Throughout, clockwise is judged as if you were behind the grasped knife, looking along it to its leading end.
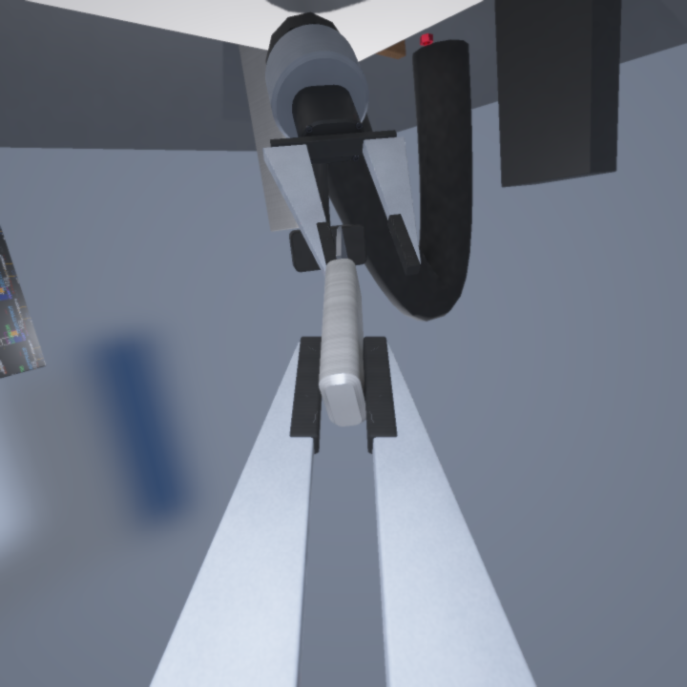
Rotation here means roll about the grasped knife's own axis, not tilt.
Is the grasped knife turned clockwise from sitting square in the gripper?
no
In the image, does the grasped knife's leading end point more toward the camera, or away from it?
away
